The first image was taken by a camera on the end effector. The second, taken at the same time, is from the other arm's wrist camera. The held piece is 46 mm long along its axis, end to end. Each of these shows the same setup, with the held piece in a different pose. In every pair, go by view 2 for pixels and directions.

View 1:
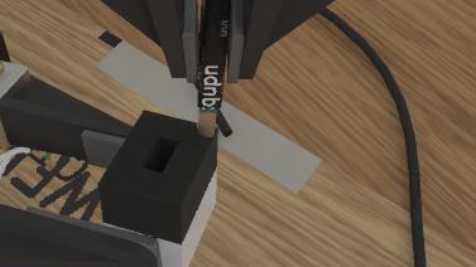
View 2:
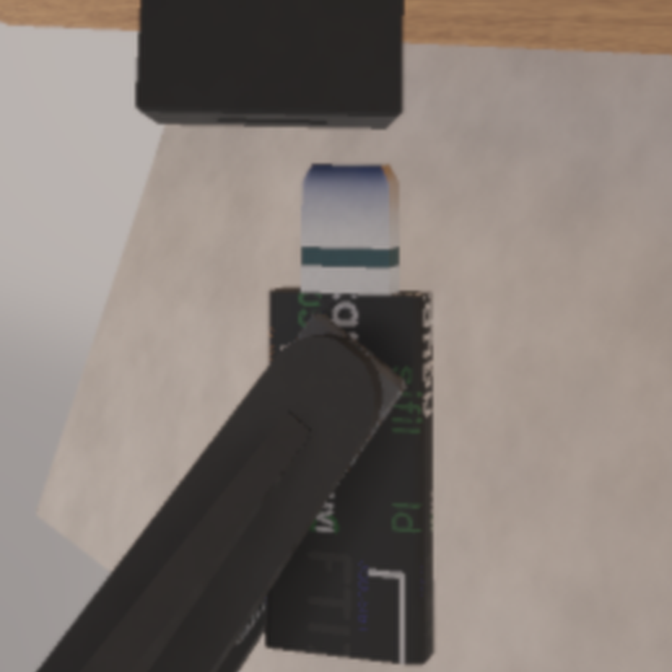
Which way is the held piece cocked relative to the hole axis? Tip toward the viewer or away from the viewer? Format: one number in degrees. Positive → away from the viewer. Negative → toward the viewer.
-2.8
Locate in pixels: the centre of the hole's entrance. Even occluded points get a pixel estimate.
(271, 121)
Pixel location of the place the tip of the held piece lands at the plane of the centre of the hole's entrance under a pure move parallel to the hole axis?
(351, 127)

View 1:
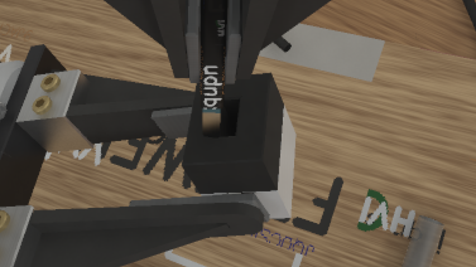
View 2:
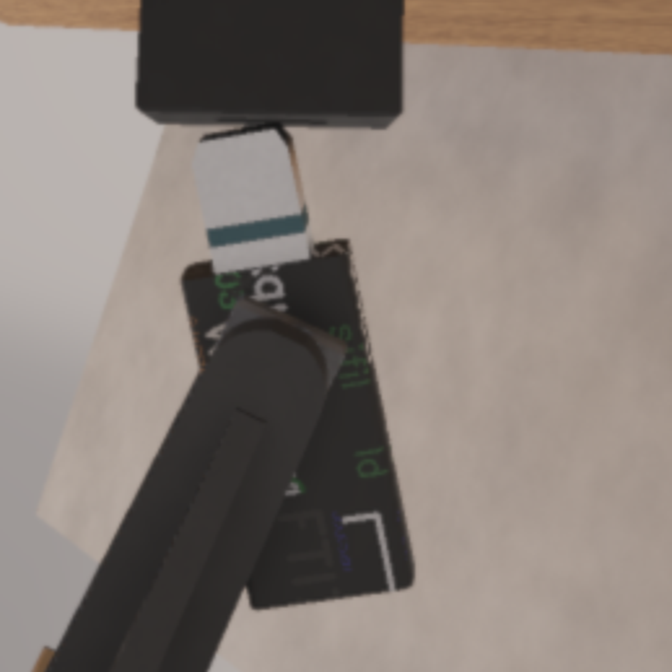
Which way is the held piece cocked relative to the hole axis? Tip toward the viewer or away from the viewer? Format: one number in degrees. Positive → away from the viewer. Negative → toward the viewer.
-16.9
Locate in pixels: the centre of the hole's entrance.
(271, 121)
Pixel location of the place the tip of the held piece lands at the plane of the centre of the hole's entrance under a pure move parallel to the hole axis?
(239, 118)

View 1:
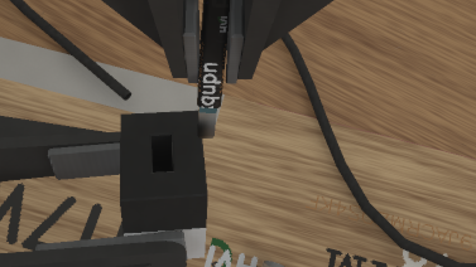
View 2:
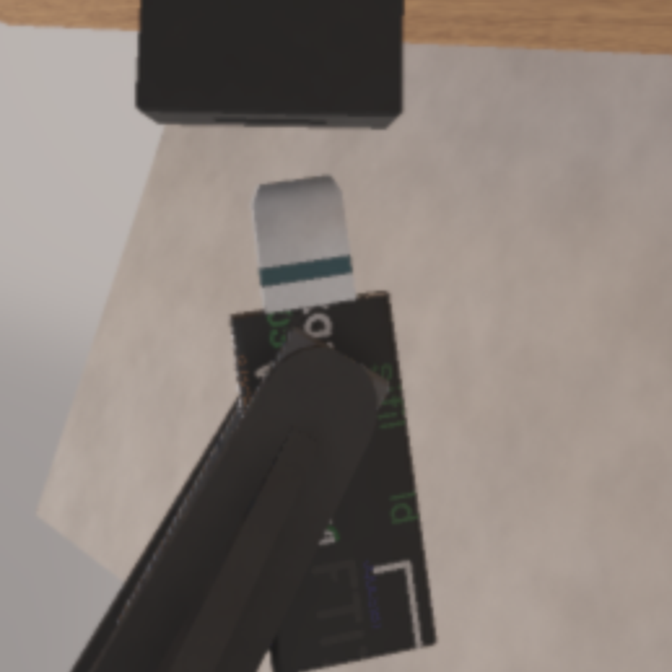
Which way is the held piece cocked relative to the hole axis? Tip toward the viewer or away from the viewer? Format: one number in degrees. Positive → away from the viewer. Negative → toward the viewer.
-2.5
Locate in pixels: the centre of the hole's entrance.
(271, 121)
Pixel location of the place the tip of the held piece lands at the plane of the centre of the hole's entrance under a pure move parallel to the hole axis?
(294, 128)

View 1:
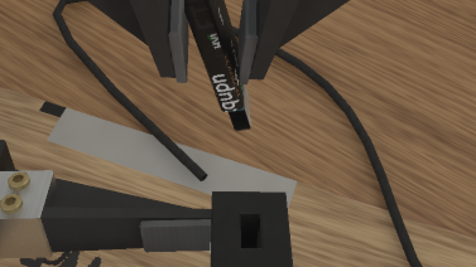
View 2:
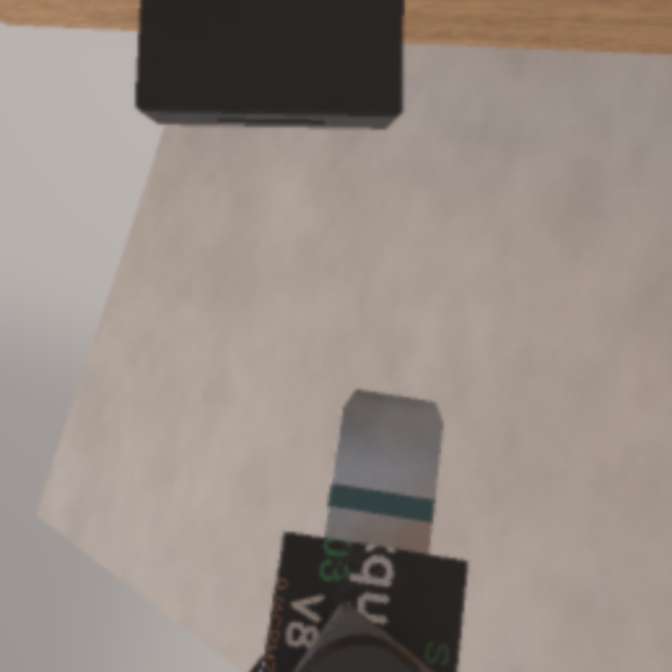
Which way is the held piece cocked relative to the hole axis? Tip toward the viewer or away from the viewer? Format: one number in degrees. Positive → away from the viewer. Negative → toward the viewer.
15.1
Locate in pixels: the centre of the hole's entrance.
(271, 121)
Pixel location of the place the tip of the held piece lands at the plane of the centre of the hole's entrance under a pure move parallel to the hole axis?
(397, 121)
